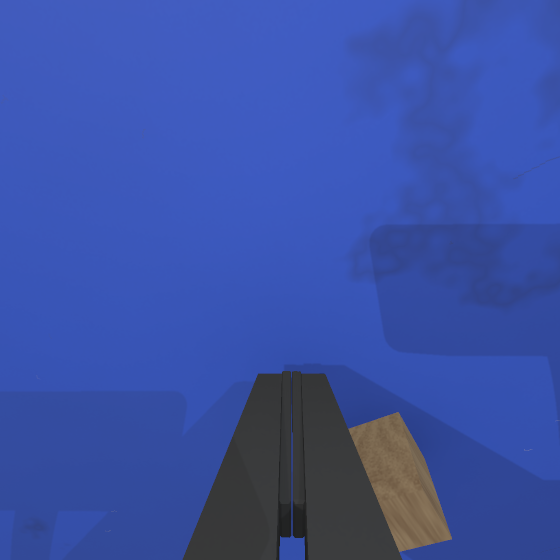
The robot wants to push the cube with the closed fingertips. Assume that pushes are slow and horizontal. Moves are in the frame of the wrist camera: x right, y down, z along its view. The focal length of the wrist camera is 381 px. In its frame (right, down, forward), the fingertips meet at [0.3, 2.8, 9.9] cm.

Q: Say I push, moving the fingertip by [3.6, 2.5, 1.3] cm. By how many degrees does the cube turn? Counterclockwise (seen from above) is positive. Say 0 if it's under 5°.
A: -28
